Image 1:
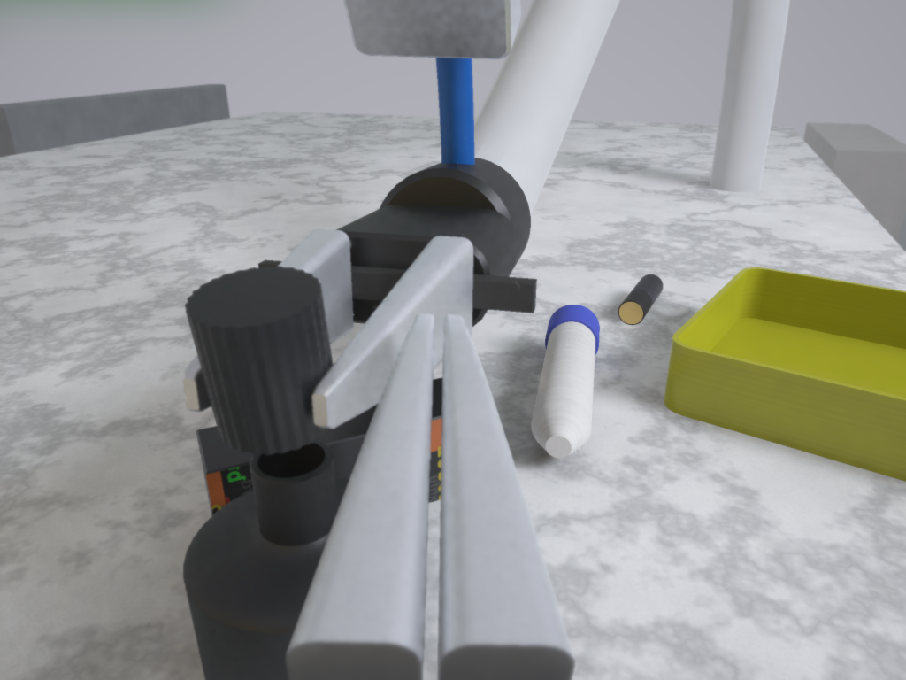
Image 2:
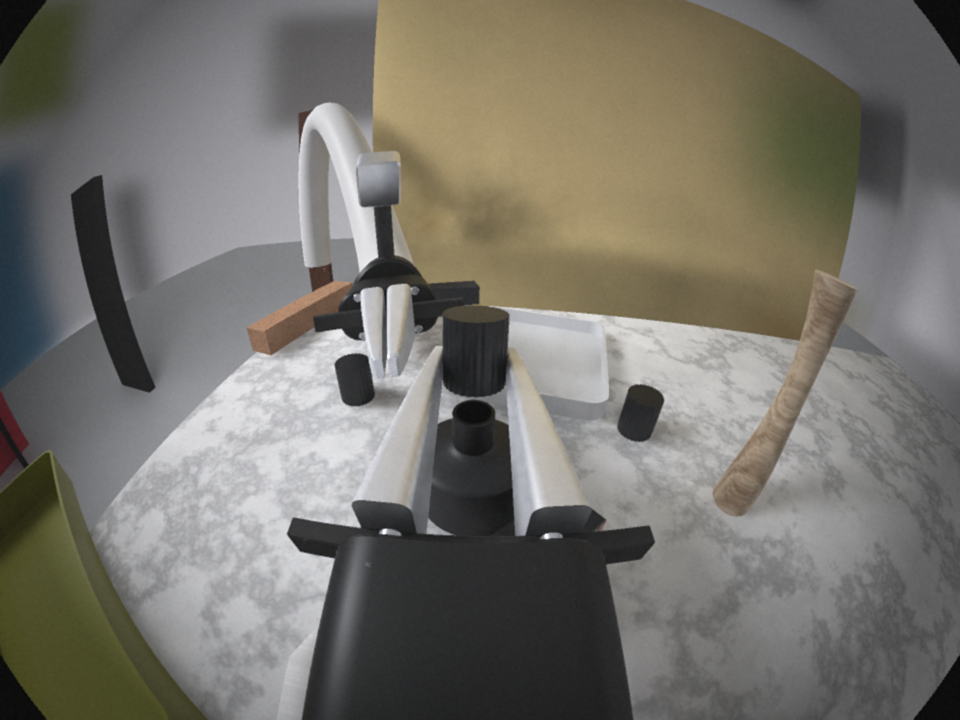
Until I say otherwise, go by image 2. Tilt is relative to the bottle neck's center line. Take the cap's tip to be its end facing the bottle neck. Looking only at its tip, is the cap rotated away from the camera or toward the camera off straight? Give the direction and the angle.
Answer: Toward the camera, 7°
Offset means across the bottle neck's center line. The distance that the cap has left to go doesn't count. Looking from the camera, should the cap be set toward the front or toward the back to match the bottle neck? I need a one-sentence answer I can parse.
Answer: It should be set toward the front.
